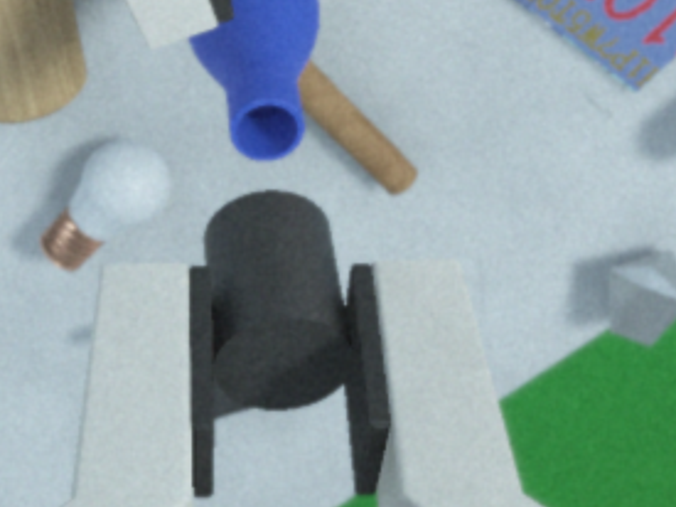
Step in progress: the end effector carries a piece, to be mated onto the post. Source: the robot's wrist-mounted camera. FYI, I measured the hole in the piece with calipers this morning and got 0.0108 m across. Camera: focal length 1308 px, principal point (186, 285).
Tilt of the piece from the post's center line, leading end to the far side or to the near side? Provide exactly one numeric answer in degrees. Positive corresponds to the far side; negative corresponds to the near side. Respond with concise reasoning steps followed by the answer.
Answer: If it were straight, the piece would be seen about 38° from end-on
It's seen about 44° from end-on
Its back end leans 44 - 38 = 6° to the far side, so its leading end points to the near side
=> -6
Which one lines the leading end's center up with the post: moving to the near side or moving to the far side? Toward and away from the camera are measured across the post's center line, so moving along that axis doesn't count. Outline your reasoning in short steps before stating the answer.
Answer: Leading end at (266, 236), post at (267, 131)
Gap along the axis ≈ 27.3 mm
Pushed straight on, it lands at (251, 108)
Its miss has a component of 24.3 px to the near side
Scale that way ≈ 6.36 px/mm
Offset = 24.3 / 6.36 = 3.8 mm
=> Far side
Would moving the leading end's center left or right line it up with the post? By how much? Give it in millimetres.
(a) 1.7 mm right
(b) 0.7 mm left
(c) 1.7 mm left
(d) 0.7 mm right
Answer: a
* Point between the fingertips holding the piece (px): (277, 303)
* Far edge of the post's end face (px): (270, 162)
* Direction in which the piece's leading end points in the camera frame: [-0.05, -0.71, 0.70]
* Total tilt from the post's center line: 6°
